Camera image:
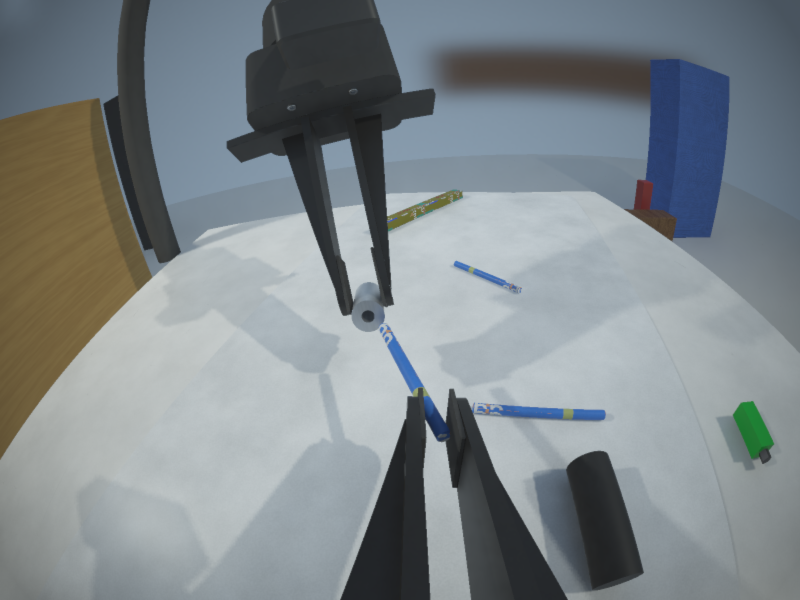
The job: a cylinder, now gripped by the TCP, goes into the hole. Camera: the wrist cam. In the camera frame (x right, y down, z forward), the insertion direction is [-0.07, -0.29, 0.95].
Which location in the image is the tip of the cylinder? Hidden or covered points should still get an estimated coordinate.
(383, 327)
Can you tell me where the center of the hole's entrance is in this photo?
(368, 316)
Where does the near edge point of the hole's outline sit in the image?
(367, 310)
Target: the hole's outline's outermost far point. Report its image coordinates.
(368, 322)
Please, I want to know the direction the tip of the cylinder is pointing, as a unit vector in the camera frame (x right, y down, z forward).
[-0.32, -0.46, 0.83]
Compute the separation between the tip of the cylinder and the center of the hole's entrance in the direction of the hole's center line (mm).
5 mm
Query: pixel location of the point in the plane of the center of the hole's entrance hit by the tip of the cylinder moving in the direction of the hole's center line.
(383, 323)
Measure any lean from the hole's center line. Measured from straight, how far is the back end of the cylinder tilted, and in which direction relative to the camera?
11°, away from the camera
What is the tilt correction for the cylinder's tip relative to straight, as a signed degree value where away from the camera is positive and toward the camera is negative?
+11°
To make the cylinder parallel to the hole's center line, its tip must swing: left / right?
Right
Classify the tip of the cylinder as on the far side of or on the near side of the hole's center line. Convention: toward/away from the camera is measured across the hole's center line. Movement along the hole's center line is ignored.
Far side
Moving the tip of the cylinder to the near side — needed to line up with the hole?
Yes
